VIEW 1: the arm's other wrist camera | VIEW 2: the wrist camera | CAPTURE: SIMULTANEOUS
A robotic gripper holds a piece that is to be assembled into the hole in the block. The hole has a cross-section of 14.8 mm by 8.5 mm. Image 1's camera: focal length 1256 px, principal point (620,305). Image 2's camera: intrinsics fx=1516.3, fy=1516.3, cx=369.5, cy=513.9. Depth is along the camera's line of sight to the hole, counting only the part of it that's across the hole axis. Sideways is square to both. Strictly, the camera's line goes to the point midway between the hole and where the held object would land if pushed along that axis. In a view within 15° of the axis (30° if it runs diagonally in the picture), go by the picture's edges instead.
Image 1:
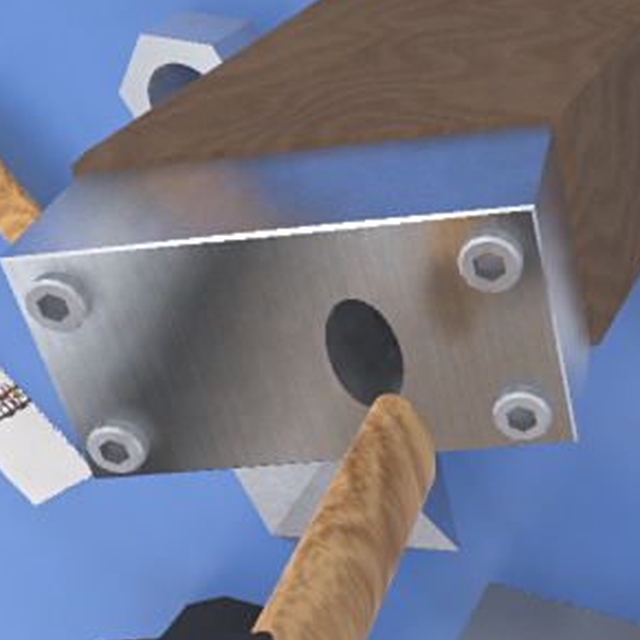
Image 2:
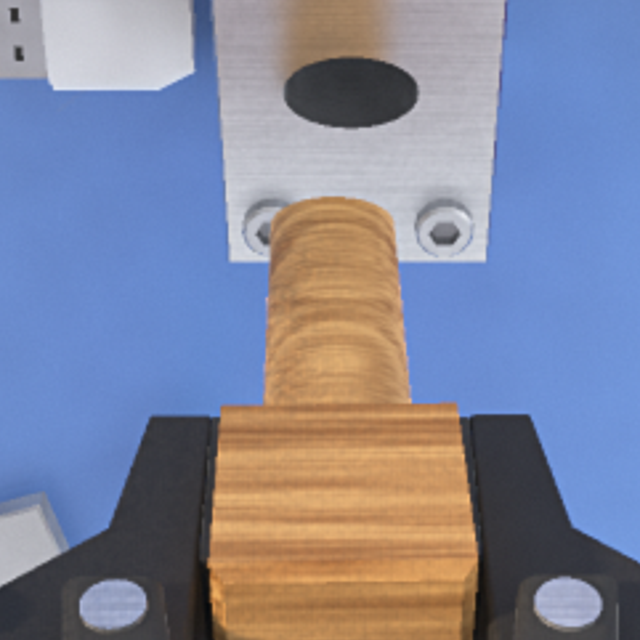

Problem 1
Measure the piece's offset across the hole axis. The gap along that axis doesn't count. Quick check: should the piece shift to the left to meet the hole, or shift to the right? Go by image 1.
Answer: It should shift to the left.
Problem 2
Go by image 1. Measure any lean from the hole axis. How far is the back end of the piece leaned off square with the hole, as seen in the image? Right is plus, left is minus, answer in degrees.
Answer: -5°
